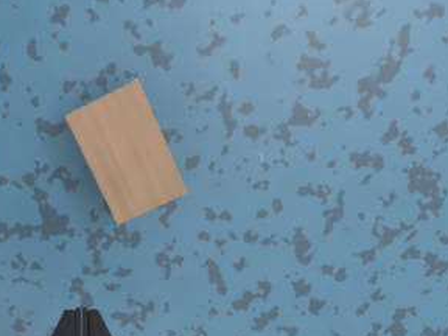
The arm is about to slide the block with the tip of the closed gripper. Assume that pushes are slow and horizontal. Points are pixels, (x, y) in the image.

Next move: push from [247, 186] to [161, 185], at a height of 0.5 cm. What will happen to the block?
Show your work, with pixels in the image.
In the image, it goes mostly left.
The center of mass is at [125, 152].
The push's line passes below the center of mass.
Pushing left, below the center of mass, turns it clockwise.
Answer: It slides, and turns clockwise by about 20° (seen from above).
